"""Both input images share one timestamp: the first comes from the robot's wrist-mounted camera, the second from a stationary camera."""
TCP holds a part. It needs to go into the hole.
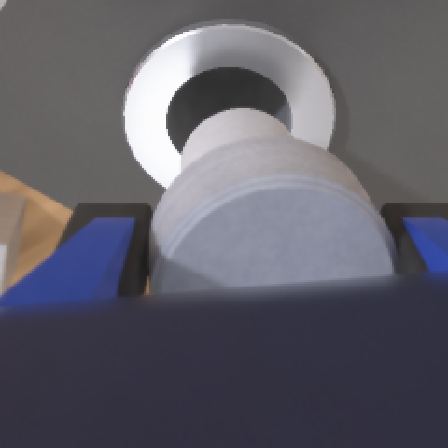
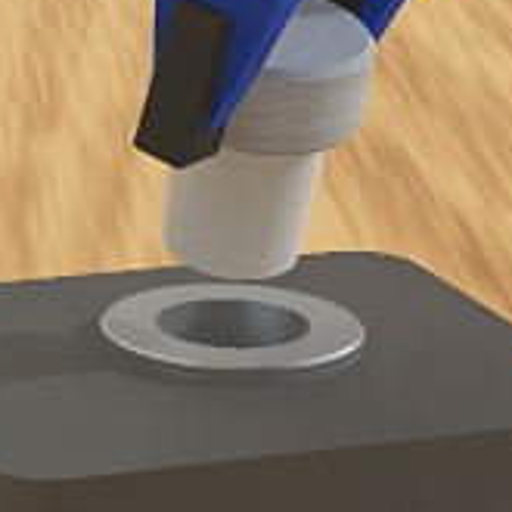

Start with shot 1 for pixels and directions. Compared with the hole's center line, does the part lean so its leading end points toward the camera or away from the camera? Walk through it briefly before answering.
If it were straight, the part would be seen about 37° from end-on
It's seen about 27° from end-on
Its rear end leans 37 - 27 = 10° toward the camera, so its leading end points away from the camera
So: Away

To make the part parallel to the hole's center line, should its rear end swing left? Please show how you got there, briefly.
Leading end at (239, 164)
20 mm back along its center line: (263, 244)
If it were straight, that would be at (243, 272)
The difference has a component of 21.1 px right
At about 8.9 px/mm, that's 21.1 / 8.9 = 2.4 mm
Its rear end leans asin(2.4 / 20) = 7° that way, so its leading end points left
So: Yes

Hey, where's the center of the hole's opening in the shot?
(229, 122)

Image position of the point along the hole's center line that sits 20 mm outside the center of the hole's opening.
(229, 211)

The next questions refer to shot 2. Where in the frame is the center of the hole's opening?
(232, 323)

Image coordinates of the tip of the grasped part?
(229, 246)

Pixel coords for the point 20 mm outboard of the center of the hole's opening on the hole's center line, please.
(240, 164)

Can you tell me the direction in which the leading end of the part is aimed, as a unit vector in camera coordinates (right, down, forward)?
[-0.11, 0.81, 0.58]

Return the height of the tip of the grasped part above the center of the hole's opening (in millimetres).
10.2

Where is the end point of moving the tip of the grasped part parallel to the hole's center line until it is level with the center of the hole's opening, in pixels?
(225, 325)

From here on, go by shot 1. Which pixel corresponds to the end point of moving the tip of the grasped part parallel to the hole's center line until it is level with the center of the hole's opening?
(238, 123)

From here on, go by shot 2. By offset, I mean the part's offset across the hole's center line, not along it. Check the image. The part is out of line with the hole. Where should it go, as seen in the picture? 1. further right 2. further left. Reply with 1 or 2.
1

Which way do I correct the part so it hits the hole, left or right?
right

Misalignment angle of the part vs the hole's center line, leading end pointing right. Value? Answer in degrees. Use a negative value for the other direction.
-6

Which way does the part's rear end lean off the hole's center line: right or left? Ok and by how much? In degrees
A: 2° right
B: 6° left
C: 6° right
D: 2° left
C
